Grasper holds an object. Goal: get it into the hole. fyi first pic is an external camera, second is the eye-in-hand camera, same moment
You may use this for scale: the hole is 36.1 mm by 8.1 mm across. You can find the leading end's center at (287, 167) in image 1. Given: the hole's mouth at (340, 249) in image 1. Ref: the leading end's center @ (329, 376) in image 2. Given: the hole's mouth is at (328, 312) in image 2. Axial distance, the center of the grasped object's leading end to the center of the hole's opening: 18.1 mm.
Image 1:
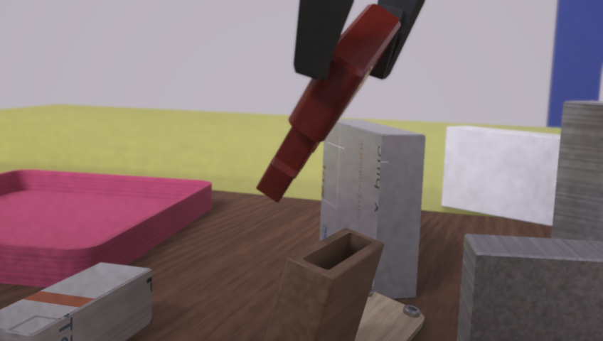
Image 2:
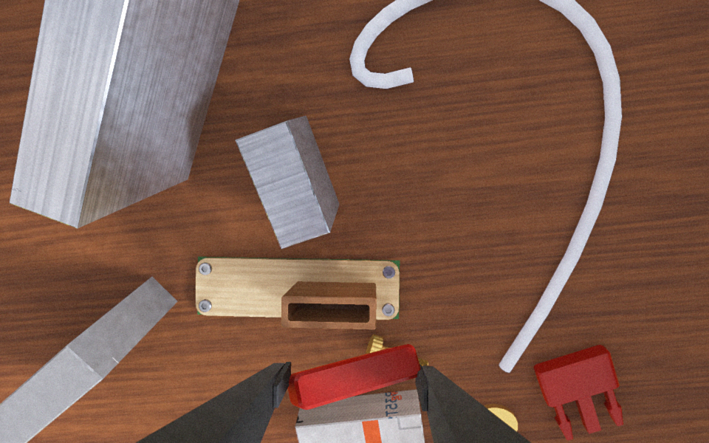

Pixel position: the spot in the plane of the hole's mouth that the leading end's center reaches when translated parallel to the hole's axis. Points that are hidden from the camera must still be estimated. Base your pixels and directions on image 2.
(333, 360)
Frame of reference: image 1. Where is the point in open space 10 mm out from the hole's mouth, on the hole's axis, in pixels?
(349, 217)
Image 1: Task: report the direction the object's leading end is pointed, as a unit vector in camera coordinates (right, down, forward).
[-0.43, 0.68, 0.60]
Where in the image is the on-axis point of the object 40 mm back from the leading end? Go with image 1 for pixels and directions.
(353, 59)
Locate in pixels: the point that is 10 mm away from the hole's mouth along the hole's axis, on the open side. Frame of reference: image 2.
(326, 318)
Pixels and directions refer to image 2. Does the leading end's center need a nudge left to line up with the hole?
Yes
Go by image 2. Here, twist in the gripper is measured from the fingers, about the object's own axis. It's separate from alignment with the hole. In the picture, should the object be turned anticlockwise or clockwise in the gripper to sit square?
clockwise
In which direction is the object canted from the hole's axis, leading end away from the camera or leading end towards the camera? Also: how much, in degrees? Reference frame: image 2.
Away, 26°
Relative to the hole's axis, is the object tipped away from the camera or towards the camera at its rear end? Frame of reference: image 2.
Towards
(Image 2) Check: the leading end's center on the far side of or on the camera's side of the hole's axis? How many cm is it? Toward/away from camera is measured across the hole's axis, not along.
Far side, 1.95 cm
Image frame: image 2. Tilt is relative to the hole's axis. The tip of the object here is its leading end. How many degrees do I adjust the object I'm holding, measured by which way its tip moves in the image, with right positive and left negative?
9°
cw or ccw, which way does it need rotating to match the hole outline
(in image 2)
cw
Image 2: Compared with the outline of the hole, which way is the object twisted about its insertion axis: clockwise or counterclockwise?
It's twisted counterclockwise.
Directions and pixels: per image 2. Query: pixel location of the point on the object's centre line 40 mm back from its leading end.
(354, 375)
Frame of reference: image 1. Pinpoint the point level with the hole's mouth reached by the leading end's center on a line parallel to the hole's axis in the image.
(272, 224)
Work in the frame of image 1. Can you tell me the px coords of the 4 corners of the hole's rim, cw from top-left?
(301, 259), (350, 232), (373, 241), (328, 270)
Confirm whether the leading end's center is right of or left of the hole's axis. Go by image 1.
Left
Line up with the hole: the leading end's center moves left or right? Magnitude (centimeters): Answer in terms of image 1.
Right, 2.08 cm
